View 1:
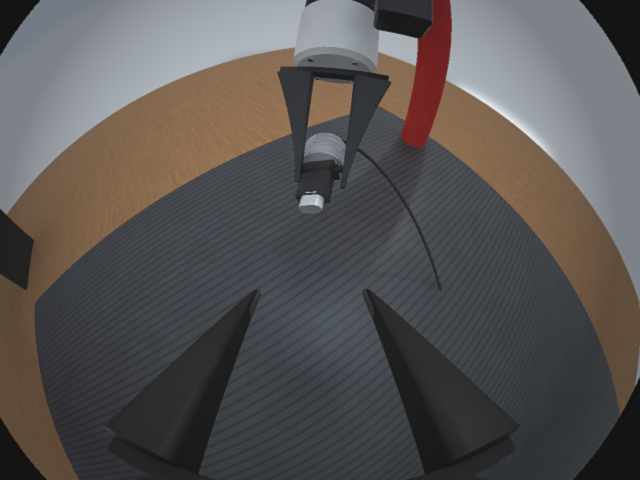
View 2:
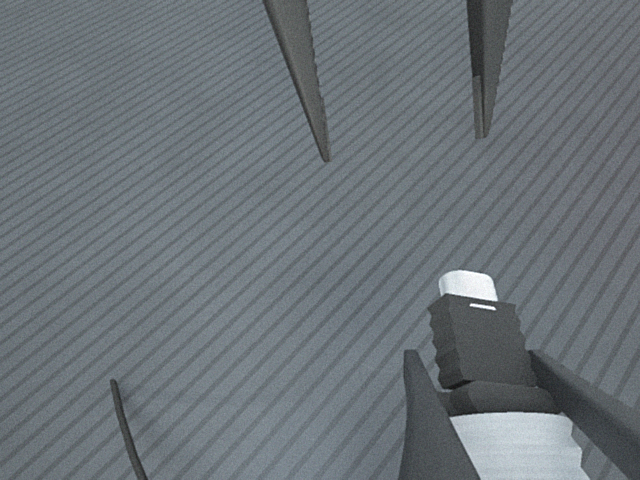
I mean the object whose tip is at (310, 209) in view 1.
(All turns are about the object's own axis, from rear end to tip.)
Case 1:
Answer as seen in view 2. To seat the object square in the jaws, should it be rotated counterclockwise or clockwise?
Counterclockwise
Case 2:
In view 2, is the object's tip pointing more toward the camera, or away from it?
Away
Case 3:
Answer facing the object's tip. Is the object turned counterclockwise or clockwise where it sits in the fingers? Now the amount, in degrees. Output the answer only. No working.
18.2° counterclockwise
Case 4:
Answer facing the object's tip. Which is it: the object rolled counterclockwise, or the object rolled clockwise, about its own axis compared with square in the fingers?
Counterclockwise
